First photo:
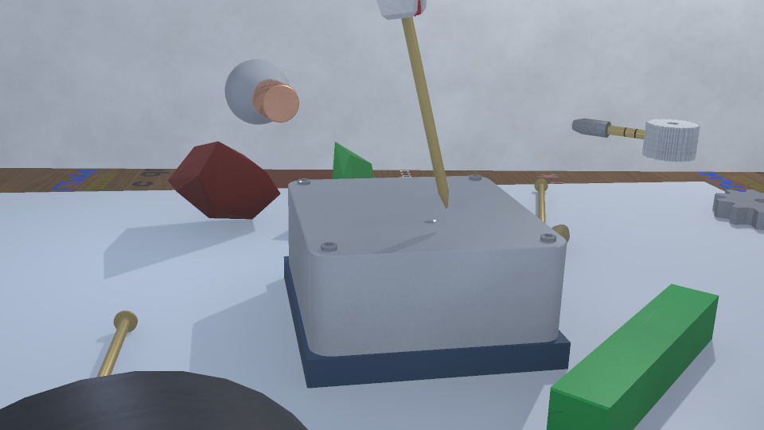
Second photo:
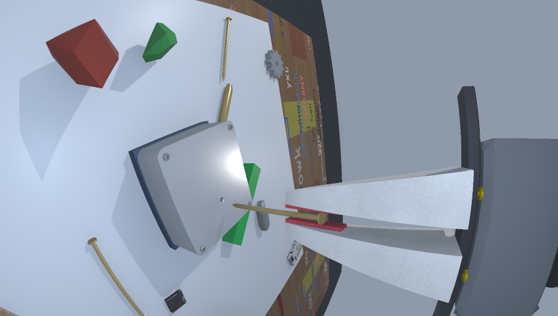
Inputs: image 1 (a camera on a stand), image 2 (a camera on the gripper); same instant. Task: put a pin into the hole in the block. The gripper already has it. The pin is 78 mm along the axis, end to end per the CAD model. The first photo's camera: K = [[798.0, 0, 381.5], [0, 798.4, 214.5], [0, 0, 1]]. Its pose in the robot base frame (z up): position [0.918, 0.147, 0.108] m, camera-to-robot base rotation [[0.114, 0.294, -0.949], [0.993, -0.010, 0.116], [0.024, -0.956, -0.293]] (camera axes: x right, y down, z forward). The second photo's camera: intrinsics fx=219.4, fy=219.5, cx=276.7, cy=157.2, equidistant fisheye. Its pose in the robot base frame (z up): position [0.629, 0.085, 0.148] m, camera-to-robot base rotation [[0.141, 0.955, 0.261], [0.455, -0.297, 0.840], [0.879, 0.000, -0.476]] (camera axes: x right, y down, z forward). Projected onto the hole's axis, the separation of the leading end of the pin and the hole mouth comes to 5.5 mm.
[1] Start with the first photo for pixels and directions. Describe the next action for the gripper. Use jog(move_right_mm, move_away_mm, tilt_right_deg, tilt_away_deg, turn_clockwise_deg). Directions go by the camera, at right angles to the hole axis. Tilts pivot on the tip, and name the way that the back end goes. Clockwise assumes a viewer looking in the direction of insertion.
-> jog(-4.8, 4.3, 14, -5, 0)
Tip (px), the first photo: (446, 208)
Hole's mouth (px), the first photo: (429, 221)
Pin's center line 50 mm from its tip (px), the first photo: (410, 36)
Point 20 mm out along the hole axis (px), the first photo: (432, 155)
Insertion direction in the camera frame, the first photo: [-0.02, 0.96, 0.29]
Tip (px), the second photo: (232, 204)
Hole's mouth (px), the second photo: (222, 199)
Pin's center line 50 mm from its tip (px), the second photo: (282, 212)
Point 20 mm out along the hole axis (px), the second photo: (243, 203)
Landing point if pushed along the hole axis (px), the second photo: (226, 203)
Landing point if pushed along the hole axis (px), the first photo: (446, 226)
